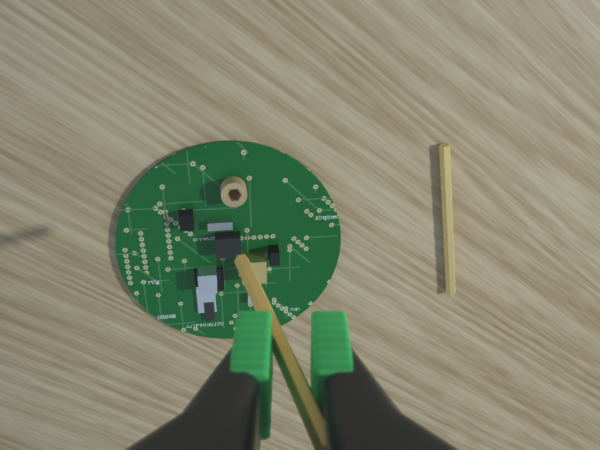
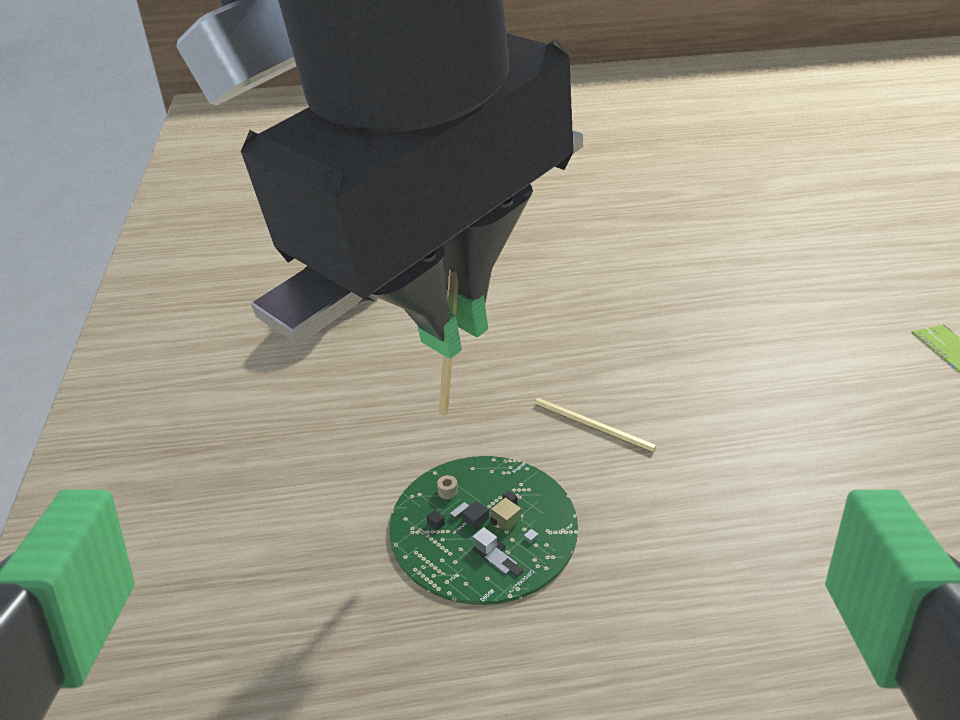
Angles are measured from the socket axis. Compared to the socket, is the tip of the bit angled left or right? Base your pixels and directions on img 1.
Left.
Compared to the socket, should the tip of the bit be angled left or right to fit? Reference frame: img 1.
Right.
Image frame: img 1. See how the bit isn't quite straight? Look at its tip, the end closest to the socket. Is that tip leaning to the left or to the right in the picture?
Left
